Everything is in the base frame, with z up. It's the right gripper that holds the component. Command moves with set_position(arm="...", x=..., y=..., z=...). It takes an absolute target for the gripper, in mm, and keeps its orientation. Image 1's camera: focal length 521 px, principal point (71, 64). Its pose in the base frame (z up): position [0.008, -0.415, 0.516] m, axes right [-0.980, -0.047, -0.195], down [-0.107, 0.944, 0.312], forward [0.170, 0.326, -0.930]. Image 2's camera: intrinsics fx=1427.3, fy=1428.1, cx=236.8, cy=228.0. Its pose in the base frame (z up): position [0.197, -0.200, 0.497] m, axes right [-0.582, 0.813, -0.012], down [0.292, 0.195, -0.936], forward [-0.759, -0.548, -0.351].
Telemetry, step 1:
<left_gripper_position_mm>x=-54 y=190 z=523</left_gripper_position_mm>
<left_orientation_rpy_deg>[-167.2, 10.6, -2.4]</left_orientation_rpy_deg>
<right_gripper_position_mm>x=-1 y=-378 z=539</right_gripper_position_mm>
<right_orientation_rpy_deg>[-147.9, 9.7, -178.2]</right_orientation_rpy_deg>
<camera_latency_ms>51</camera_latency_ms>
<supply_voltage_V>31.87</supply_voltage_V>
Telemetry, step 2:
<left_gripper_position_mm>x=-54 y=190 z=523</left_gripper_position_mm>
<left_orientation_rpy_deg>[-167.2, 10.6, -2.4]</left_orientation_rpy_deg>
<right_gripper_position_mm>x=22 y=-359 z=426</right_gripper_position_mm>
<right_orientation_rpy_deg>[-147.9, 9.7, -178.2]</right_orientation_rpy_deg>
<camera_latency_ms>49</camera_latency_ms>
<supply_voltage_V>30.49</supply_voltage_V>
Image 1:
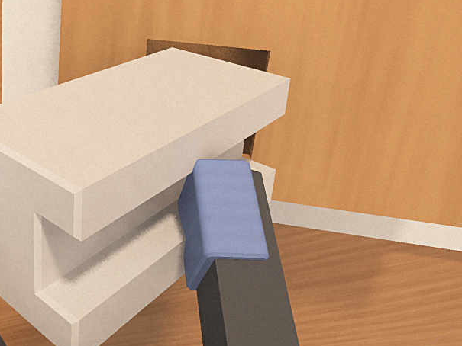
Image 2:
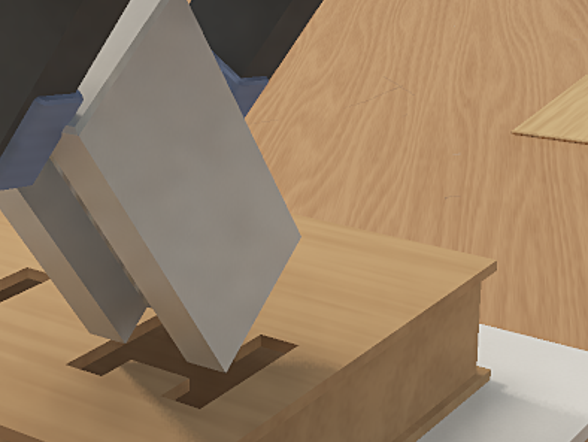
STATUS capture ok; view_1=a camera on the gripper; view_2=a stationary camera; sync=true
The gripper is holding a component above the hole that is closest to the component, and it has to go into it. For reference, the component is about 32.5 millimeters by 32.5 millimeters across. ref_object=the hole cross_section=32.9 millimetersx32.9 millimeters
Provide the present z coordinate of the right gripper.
426

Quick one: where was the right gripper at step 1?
x=-1 y=-378 z=539

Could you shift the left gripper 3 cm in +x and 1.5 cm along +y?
set_position(arm="left", x=-24, y=205, z=523)

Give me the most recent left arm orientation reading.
[-167.2, 10.6, -2.4]

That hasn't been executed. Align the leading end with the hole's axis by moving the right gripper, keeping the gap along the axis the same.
set_position(arm="right", x=27, y=-359, z=426)
